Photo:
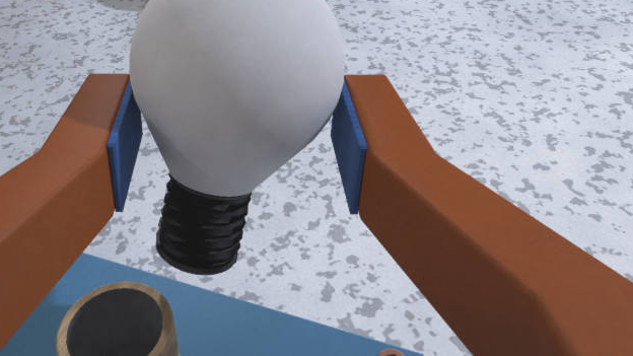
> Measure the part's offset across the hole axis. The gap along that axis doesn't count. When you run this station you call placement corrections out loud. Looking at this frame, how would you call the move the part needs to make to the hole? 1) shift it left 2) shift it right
1
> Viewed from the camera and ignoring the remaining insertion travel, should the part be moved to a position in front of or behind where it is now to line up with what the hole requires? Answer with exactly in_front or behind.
in_front
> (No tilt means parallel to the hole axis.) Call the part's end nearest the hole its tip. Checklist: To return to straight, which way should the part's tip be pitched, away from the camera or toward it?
The tip should be pitched 12° away from the camera.
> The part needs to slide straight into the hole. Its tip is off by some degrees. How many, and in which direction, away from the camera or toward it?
12 degrees, toward the camera.
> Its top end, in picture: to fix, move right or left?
left
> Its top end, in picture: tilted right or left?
right
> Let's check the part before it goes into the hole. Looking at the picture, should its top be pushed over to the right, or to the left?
Left
